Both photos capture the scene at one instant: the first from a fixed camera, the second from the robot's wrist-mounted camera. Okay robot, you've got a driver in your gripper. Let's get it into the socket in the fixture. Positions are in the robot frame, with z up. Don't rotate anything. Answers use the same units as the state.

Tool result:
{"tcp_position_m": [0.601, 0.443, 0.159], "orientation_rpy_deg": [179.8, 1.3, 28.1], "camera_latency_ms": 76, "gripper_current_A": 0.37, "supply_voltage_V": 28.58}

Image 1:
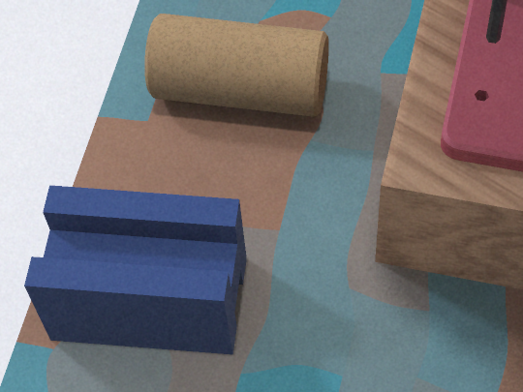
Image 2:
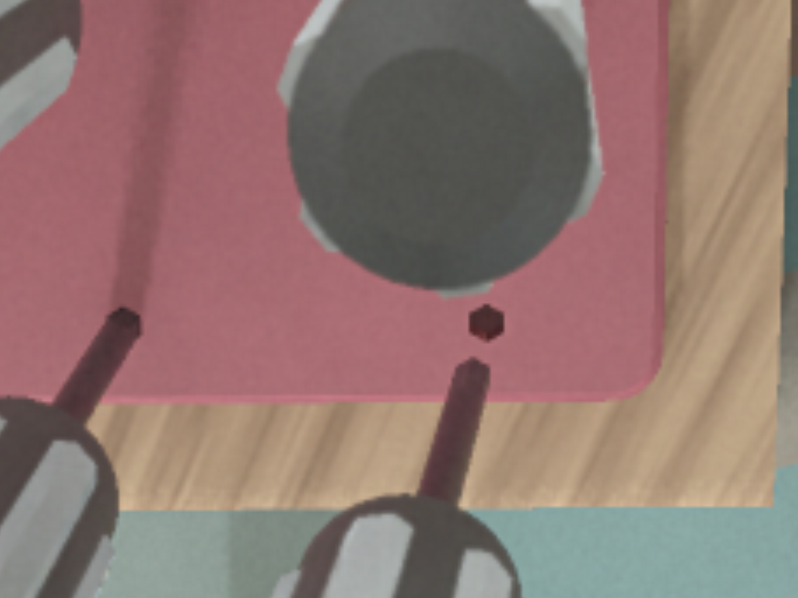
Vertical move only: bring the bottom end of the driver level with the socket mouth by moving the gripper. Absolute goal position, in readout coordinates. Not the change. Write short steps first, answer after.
Now at [0.601, 0.443, 0.159]
Move by [0.000, 0.000, -0.020]
x: 0.601 + 0.000 = 0.601
y: 0.443 + 0.000 = 0.443
z: 0.159 - 0.020 = 0.139
Answer: [0.601, 0.443, 0.139]
